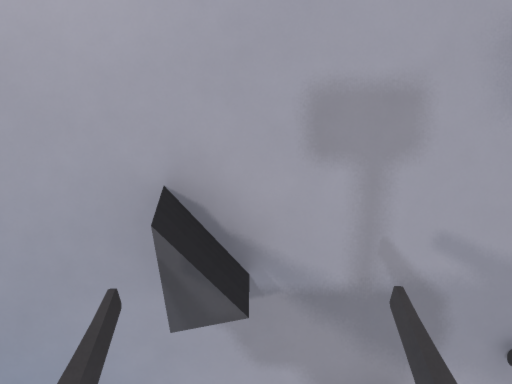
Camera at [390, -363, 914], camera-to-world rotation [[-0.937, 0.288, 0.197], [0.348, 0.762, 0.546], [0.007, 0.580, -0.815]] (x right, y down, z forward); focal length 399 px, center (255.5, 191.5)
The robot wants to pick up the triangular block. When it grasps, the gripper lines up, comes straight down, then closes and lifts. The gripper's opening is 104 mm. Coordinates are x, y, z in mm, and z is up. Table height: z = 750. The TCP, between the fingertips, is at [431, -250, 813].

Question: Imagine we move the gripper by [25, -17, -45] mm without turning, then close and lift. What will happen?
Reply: It's held firmly, and lifts cleanly.

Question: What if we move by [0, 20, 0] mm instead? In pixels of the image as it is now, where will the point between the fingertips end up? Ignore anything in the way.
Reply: [272, 325]

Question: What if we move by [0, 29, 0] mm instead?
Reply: [279, 337]

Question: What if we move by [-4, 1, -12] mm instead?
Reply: [266, 271]

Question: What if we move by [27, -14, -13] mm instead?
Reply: [179, 262]
